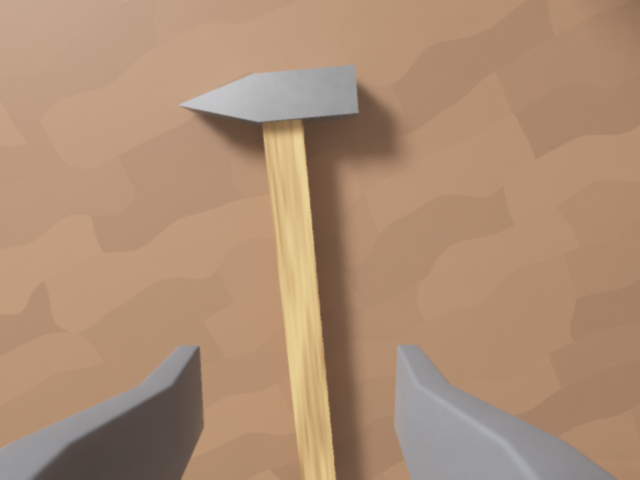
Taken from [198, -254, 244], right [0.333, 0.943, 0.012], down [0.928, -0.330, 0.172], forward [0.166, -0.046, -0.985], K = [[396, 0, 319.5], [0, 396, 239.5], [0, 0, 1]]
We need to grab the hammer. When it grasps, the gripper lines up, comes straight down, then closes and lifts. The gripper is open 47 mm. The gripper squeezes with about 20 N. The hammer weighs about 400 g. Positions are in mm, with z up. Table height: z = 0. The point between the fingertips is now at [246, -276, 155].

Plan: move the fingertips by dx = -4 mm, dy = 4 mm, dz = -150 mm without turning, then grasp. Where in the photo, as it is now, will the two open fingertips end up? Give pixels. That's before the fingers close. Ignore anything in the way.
[273, 248] and [350, 248]

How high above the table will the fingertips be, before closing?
5 mm

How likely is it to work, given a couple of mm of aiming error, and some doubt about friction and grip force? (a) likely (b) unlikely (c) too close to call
c
